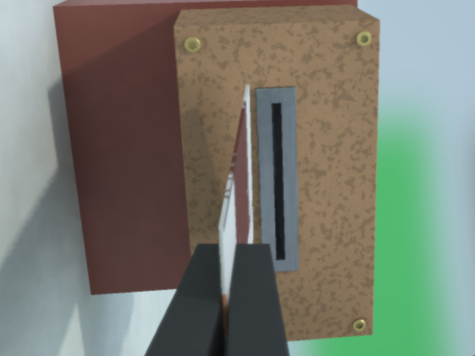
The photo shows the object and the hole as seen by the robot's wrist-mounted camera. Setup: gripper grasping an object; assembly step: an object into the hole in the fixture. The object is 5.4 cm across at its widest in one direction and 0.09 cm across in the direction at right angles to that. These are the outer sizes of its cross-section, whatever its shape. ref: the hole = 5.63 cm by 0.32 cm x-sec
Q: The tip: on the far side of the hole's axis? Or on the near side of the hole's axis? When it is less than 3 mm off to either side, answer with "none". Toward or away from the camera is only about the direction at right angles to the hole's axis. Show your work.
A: Tip at [250, 164], hole at [278, 184]
Gap along the axis ≈ 4.3 mm
Pushed straight in, it lands at [249, 159]
Its miss has a component of 30.1 px to the near side
Scale that way ≈ 2.82 px/mm
Offset = 30.1 / 2.82 = 10.7 mm
=> Near side

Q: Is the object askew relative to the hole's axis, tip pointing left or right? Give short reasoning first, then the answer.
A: Tip at [250, 164]
50 mm back along its center line: [239, 247]
If it were straight, that would be at [259, 229]
The difference has a component of 23.7 px left
At about 3.97 px/mm, that's 23.7 / 3.97 = 6.0 mm
Its tail end leans asin(6.0 / 50) = 7° that way, so its tip points right
=> Right

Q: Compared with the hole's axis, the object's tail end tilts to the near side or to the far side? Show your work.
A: Tip at [250, 164]
50 mm back along its center line: [239, 247]
If it were straight, that would be at [259, 229]
The difference has a component of 14.4 px to the far side
At about 3.59 px/mm, that's 14.4 / 3.59 = 4.0 mm
Its tail end leans asin(4.0 / 50) = 5° that way, so its tip points to the near side
=> Far side

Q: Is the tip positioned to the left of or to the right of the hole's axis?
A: Left

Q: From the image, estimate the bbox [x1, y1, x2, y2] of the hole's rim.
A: [271, 102, 285, 260]

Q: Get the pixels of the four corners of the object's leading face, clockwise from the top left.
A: [246, 88], [249, 88], [253, 232], [250, 232]

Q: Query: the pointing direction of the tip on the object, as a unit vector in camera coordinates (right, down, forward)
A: [0.00, -0.41, 0.91]

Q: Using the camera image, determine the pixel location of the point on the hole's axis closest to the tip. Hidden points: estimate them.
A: [279, 189]
